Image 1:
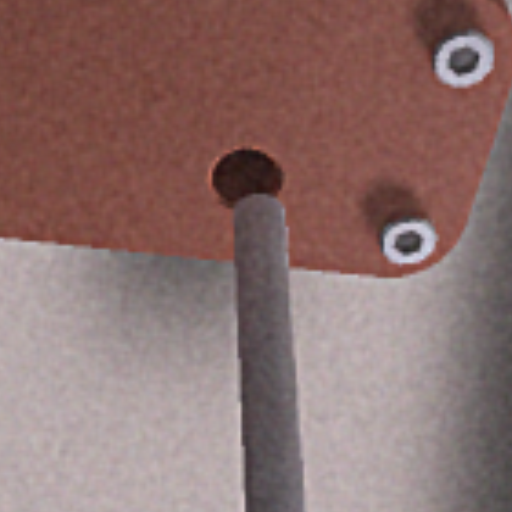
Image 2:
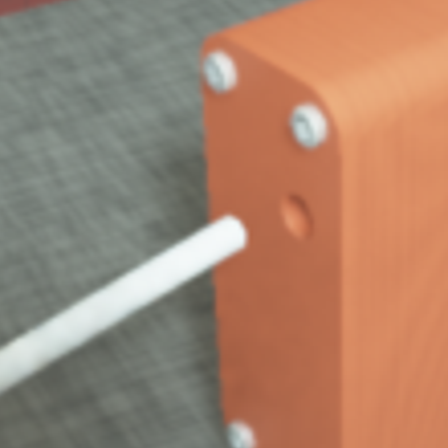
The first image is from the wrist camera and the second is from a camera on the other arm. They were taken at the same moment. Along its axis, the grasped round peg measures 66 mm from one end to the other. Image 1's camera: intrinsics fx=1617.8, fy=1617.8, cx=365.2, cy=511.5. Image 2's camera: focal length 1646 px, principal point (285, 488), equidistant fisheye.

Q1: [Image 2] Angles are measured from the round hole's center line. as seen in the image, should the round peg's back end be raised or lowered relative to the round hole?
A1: it should be raised.
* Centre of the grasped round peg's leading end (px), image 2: (233, 232)
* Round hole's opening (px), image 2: (297, 216)
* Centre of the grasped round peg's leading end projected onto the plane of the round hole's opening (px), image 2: (286, 208)
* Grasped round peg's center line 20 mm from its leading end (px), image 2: (117, 301)
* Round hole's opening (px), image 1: (245, 179)
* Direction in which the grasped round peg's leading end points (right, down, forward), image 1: [-0.08, -0.78, 0.62]
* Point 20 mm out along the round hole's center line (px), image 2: (175, 272)
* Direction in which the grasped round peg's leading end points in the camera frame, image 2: [0.72, -0.51, 0.47]
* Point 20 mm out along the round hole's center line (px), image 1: (266, 321)
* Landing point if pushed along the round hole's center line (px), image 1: (250, 155)
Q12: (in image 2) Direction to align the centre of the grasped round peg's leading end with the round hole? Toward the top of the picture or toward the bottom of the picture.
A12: Down
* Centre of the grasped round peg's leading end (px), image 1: (258, 214)
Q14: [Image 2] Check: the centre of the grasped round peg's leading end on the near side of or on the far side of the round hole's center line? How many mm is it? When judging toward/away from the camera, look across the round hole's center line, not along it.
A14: Far side, 2.0 mm
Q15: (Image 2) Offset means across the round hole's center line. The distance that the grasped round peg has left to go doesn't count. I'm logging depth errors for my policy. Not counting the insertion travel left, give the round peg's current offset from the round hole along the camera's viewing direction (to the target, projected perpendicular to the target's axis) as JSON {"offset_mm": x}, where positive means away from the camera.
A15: {"offset_mm": 2.0}
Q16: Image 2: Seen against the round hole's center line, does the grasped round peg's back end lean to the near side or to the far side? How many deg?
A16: Near side, 3°
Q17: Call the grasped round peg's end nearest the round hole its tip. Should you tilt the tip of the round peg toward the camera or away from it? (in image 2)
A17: toward
